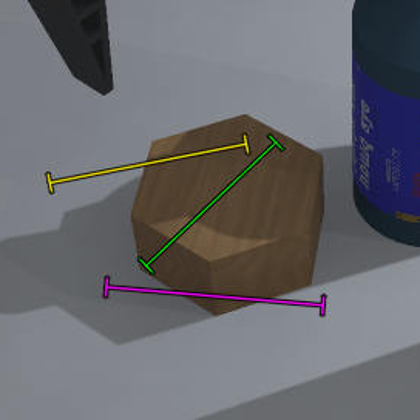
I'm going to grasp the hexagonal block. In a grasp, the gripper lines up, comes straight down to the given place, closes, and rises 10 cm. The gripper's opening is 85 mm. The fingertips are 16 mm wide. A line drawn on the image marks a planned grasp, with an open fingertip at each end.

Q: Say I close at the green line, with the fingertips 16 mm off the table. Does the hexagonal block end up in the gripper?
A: Yes
